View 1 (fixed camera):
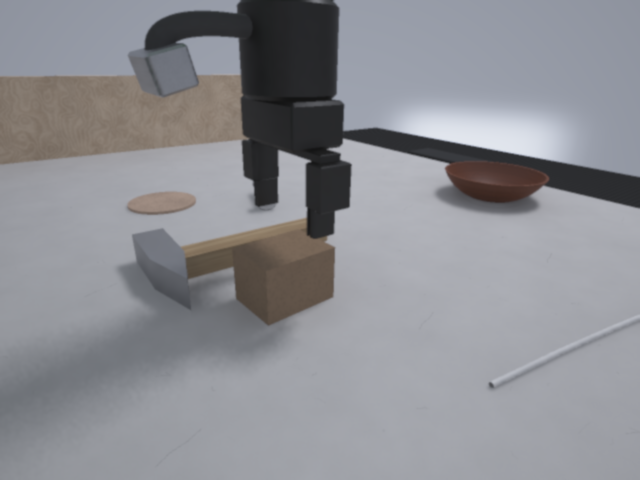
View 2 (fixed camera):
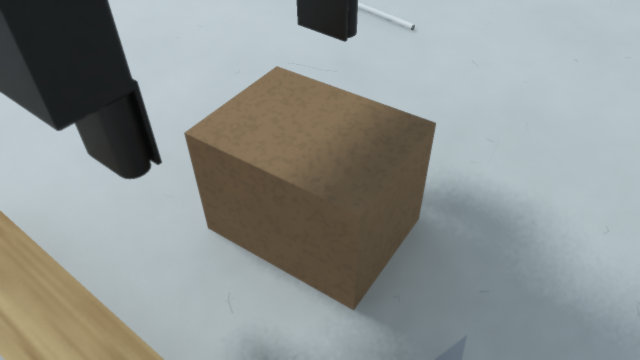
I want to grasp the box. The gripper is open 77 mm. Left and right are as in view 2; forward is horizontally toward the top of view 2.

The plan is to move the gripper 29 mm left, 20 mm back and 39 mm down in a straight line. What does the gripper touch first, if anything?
The box
